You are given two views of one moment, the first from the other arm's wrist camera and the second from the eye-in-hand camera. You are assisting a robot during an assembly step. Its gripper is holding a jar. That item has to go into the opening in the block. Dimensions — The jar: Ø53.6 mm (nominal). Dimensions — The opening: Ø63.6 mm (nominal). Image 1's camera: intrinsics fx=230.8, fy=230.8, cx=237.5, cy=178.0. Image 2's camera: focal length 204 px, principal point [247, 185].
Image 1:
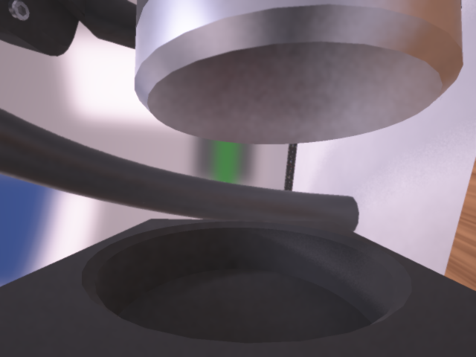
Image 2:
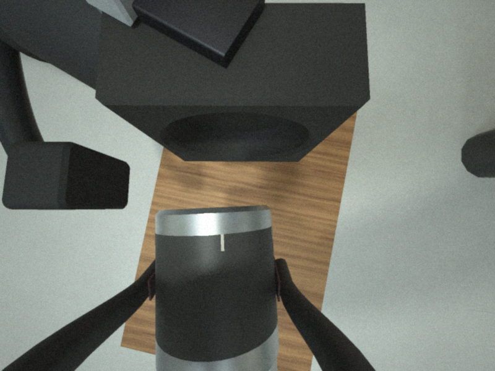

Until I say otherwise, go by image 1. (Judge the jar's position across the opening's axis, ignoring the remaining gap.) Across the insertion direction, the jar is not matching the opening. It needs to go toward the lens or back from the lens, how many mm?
Back from the lens, 10.6 mm.
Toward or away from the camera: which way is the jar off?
Toward the camera
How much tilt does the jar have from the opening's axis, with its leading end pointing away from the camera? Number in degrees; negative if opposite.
-3
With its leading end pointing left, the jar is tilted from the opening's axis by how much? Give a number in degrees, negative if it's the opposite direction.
0
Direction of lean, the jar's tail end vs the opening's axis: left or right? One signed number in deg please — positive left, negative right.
0
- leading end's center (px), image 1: [278, 120]
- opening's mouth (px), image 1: [243, 246]
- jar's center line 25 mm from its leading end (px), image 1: [279, 1]
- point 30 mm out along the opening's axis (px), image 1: [245, 127]
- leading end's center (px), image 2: [215, 207]
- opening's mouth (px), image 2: [238, 145]
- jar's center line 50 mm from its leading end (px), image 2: [218, 316]
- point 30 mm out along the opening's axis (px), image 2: [237, 209]
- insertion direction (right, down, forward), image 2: [0.01, -1.00, 0.10]
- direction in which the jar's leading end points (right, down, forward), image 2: [-0.05, -0.99, 0.10]
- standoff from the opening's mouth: 29.1 mm
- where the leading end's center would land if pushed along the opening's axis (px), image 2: [216, 148]
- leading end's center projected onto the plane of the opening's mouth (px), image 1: [276, 263]
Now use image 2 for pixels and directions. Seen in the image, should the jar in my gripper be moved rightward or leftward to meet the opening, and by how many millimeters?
Rightward, 10.4 mm
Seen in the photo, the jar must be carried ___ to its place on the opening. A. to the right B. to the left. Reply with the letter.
A
